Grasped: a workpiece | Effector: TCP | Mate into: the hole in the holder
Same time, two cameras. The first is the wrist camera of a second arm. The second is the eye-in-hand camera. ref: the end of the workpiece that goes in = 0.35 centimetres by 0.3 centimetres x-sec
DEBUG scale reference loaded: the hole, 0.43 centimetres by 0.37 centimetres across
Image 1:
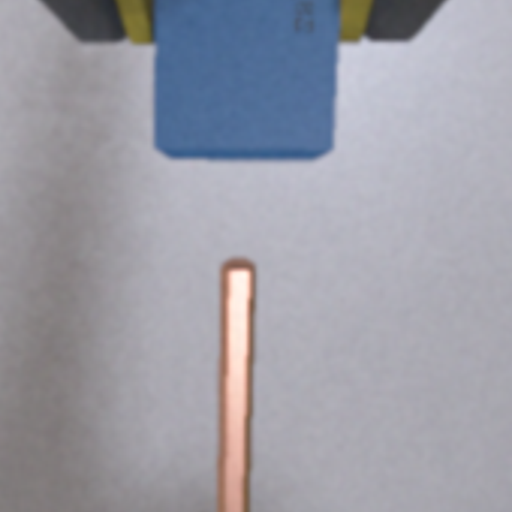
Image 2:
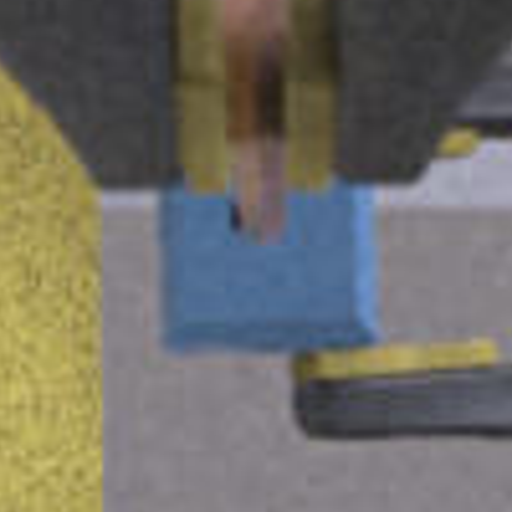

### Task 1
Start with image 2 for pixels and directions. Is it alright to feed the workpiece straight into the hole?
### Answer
Not yet. Move the workpiece 0.1 cm to the left and 0.2 cm toward the top of the picture. Then push it straight in.
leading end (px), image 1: x=238, y=263
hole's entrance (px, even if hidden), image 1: x=217, y=134
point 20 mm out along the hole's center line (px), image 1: x=214, y=323
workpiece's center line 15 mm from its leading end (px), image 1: x=235, y=396
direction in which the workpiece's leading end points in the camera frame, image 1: [0.03, -0.98, -0.22]
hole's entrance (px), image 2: x=254, y=213
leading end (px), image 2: x=263, y=221
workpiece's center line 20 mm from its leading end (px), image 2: x=261, y=183
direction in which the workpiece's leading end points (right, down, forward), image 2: [-0.01, 0.15, 0.99]
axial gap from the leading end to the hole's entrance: 1.3 cm
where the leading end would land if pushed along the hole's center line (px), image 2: x=264, y=241
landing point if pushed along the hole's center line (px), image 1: x=241, y=136
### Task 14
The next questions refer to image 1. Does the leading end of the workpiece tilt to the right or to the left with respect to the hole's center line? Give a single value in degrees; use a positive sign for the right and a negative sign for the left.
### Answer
0
